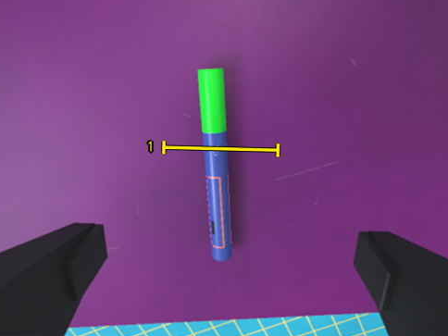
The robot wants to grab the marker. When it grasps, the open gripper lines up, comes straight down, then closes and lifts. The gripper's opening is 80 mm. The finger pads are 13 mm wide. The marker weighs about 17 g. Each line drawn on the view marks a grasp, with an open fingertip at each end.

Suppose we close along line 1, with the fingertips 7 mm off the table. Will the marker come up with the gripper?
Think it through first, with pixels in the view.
Open fingertips: (163, 147) and (277, 150)
Way in: clear.
The fingers overlap it by 9 mm from their tips.
Width at the pads: 16 mm
Once gripped, the pads press on it head-on.
Weight: about 17 g
Center of mass: (216, 171), 17 mm horizontally from the middle of where it's gripped
The pads can hold that.
Answer: Yes
